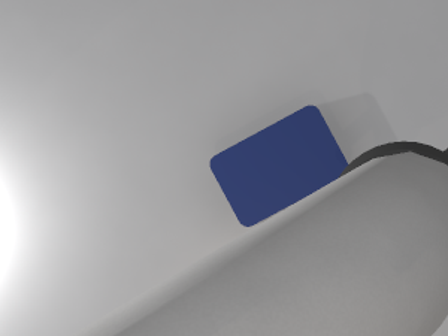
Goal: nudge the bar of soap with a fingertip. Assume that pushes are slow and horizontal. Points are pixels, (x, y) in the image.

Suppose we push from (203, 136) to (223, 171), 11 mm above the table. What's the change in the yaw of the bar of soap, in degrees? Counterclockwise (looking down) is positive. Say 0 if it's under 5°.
12
